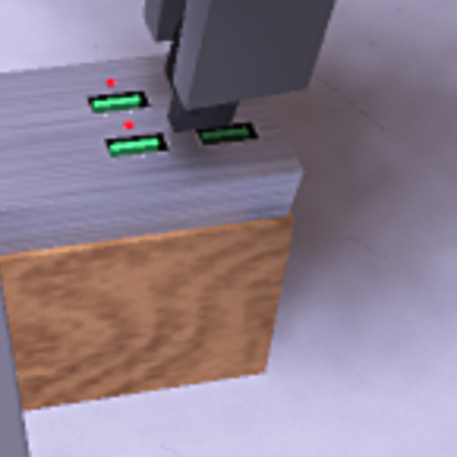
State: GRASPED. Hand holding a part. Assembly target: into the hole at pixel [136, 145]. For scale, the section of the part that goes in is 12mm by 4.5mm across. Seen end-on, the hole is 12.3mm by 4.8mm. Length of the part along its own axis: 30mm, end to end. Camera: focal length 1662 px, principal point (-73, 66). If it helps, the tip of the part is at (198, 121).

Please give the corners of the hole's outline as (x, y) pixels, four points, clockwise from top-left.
(103, 139), (162, 132), (170, 150), (110, 157)

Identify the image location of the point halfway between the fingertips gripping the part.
(223, 51)

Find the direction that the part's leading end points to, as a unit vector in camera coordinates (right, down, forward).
[-0.09, 0.69, 0.72]

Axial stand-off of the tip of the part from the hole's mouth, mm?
6.2 mm

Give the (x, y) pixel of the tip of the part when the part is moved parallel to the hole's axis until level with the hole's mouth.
(192, 142)

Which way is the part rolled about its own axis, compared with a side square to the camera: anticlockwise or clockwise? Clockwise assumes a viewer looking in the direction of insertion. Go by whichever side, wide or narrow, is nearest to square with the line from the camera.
anticlockwise

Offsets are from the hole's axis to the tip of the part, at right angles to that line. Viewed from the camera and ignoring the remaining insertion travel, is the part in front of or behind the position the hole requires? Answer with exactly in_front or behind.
behind

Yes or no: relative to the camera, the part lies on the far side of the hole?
Yes

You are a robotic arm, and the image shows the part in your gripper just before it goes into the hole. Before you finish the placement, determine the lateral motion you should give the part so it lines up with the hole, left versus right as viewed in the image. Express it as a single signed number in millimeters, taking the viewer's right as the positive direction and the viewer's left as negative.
-10.3 mm

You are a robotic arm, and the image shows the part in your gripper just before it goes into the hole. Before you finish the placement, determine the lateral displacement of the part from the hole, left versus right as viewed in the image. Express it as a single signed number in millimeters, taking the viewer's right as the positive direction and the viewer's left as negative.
+10.3 mm

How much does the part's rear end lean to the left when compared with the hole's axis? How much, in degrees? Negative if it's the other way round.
0

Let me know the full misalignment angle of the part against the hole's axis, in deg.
0 deg
